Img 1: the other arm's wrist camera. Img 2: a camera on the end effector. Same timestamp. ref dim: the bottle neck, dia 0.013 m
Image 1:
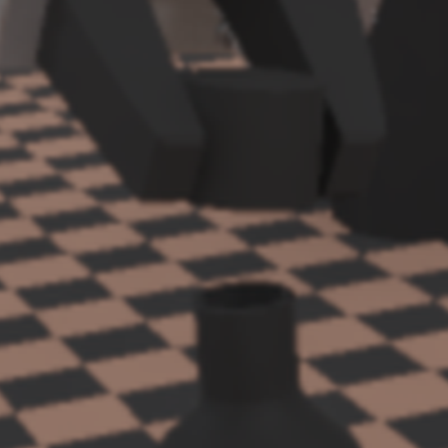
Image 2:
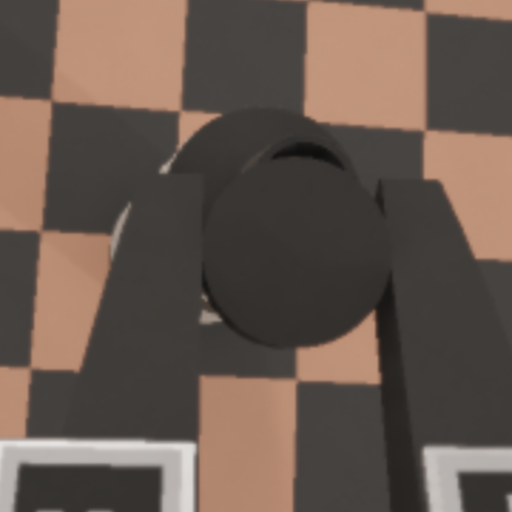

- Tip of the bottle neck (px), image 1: (243, 295)
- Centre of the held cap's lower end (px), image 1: (245, 197)
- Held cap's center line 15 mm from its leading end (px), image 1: (252, 80)
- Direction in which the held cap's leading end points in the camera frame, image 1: [-0.06, 0.95, 0.32]
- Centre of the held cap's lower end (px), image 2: (283, 261)
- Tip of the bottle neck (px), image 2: (306, 186)
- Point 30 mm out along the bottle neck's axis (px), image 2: (380, 146)
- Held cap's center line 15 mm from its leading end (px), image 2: (296, 251)
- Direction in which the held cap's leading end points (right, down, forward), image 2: [-0.04, 0.23, 0.97]
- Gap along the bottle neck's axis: 10 mm
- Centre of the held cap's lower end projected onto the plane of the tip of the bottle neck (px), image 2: (265, 267)
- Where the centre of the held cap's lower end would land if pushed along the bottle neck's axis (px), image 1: (250, 269)
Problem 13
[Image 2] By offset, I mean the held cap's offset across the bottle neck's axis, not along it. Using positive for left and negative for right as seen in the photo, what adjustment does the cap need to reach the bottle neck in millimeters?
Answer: -5 mm
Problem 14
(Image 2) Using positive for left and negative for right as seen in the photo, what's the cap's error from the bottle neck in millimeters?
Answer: +5 mm
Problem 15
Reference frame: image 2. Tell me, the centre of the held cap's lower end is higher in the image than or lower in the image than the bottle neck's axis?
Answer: Lower
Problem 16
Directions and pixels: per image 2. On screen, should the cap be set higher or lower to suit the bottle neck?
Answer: higher
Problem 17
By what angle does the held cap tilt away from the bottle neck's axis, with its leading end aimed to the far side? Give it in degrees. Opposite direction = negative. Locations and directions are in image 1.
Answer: -3
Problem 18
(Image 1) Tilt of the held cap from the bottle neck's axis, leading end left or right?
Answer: Left
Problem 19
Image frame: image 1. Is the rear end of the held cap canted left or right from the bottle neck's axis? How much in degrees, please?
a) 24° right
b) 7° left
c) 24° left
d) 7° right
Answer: d
